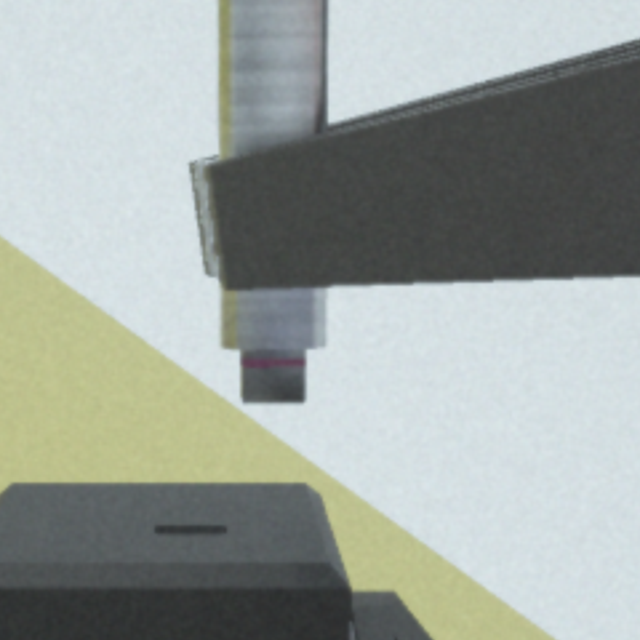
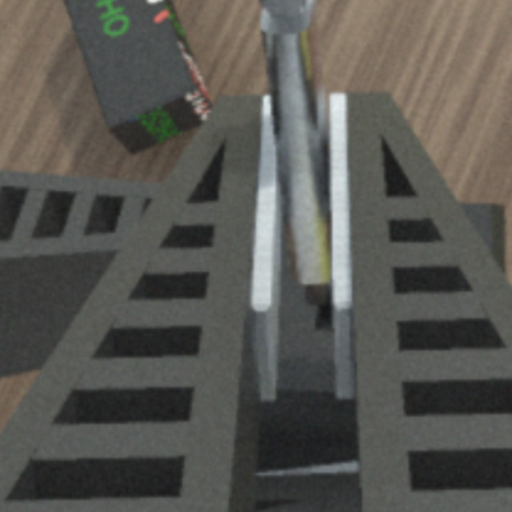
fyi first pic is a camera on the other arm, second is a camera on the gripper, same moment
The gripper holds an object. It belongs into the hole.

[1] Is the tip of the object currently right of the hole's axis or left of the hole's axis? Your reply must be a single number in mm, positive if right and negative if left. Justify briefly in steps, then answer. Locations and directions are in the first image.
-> Tip at [273, 401], hole at [190, 529]
Gap along the axis ≈ 11.3 mm
Pushed straight in, it lands at [272, 529]
Its miss has a component of 82.2 px right
Scale that way ≈ 11.6 px/mm
Offset = 82.2 / 11.6 = 7.1 mm
Final answer: 7.1

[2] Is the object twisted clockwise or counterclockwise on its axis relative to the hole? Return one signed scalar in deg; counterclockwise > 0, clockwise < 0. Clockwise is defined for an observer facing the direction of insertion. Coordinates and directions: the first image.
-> 2

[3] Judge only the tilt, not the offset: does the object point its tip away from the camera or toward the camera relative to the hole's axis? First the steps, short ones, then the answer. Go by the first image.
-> If it were straight, the object would be seen about 80° from end-on
It's seen about 78° from end-on
Its back end leans 80 - 78 = 2° toward the camera, so its tip points away from the camera
Final answer: Away

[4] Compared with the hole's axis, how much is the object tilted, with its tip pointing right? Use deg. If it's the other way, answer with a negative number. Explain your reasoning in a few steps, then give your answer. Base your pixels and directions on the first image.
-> Tip at [273, 401]
30 mm back along its center line: [272, 39]
If it were straight, that would be at [275, 39]
The difference has a component of 3.3 px left
At about 12.32 px/mm, that's 3.3 / 12.32 = 0.3 mm
Its back end leans asin(0.3 / 30) = 1° that way, so its tip points right
Final answer: 1
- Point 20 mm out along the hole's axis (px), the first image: [189, 299]
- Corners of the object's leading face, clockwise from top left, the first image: [240, 399], [304, 398], [306, 403], [241, 404]
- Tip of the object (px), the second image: [318, 285]
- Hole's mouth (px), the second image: [330, 309]
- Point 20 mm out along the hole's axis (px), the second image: [322, 174]
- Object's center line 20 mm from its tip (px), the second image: [302, 135]
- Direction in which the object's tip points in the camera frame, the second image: [0.08, 0.86, 0.51]
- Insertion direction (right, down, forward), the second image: [0.05, 0.85, 0.52]
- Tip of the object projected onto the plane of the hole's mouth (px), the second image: [323, 360]

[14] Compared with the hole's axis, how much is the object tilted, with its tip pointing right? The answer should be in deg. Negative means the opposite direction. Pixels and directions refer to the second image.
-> 2

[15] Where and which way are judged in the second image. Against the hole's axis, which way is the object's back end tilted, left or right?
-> Left
